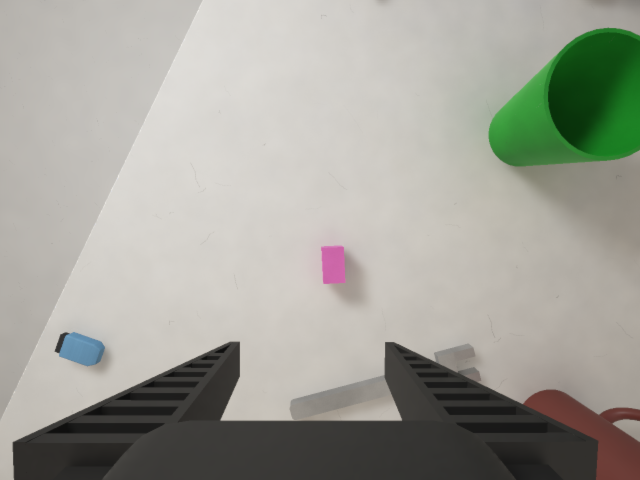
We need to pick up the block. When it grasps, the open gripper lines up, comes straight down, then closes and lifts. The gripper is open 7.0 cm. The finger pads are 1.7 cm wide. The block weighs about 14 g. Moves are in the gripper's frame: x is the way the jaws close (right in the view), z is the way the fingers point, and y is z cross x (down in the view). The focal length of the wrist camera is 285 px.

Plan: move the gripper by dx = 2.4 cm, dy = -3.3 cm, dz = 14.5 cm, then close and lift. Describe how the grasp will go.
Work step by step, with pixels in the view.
Open fingertips: (303, 257) and (373, 258)
Their height above the table: 0.5 cm
Way in: clear.
The fingers overlap it by 1.7 cm from their tips.
Width at the pads: 2.0 cm
Once gripped, the pads press on it head-on.
Weight: about 14 g
Center of mass: (332, 263), 0.5 cm horizontally from the middle of where it's gripped
The pads can hold that.
Answer: It's held firmly, and lifts cleanly.
